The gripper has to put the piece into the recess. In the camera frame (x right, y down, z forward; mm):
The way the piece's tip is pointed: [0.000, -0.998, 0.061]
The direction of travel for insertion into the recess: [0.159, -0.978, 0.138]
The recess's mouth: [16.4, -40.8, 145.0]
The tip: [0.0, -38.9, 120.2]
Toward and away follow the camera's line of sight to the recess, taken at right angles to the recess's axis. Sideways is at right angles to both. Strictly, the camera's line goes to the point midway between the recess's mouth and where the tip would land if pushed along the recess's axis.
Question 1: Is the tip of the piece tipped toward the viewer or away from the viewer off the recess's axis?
toward
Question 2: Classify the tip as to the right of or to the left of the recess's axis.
left
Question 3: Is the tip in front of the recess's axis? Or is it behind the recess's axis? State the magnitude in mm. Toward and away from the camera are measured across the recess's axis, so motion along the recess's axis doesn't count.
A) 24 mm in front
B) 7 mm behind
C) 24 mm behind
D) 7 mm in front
A
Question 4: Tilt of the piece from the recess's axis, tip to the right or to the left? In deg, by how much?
left, 9°
